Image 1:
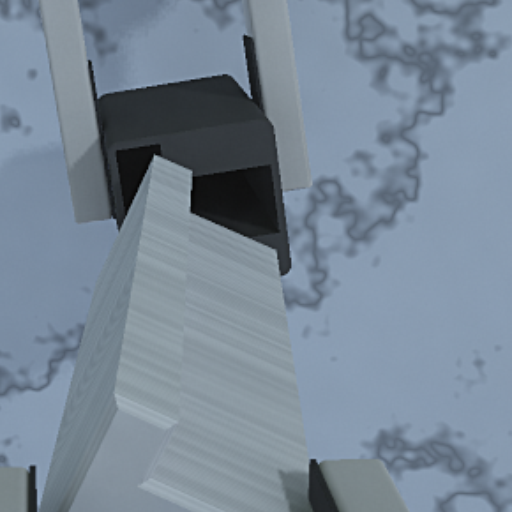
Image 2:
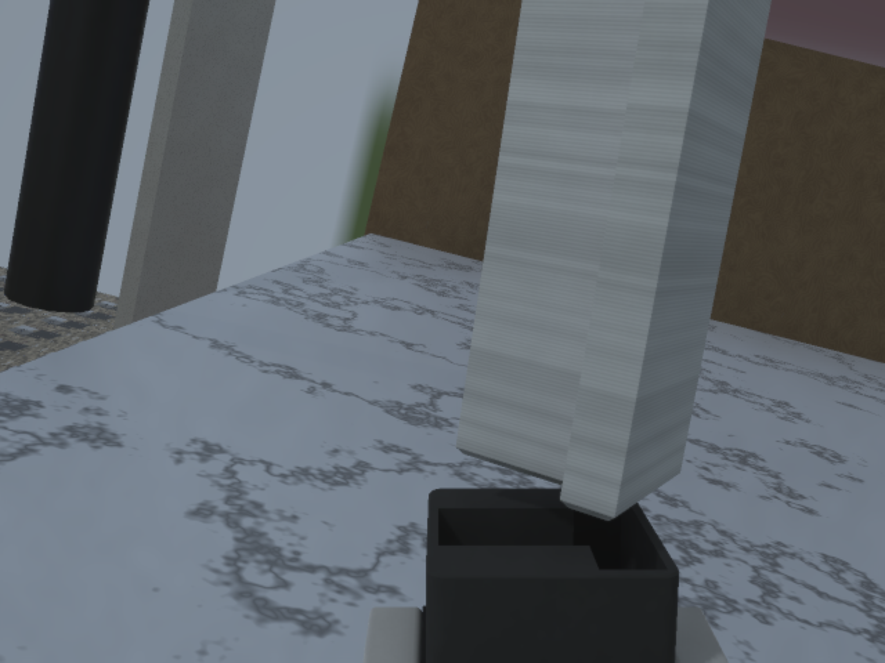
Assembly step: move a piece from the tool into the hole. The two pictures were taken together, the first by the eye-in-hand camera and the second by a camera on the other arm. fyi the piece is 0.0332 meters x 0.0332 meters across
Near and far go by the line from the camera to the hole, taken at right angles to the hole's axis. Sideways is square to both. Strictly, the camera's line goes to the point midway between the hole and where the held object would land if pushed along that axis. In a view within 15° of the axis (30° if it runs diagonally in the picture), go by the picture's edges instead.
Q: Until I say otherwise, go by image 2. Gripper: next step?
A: Swing the piece's tail end 8 deg left, pivoting on its tip. Turn it 32 deg counterclockwise, as seen from its tail end. Move the piece 2.8 mm left and 6.1 mm toward the camera. Then guide it straight in.

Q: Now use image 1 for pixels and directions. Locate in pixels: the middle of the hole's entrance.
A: (200, 210)

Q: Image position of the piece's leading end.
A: (193, 247)

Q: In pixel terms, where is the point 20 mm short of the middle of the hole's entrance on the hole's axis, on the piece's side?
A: (213, 238)

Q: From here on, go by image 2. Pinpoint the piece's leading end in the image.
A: (557, 471)

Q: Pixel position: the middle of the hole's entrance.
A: (540, 526)

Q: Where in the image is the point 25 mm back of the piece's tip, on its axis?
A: (581, 331)

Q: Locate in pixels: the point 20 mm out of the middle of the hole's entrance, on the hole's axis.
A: (542, 411)

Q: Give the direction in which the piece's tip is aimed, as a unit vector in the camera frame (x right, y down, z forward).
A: [-0.14, 0.98, 0.16]

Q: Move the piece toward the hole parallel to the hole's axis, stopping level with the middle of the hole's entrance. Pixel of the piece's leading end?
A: (556, 513)

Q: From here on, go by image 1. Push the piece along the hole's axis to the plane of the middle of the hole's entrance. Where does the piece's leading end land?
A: (188, 236)
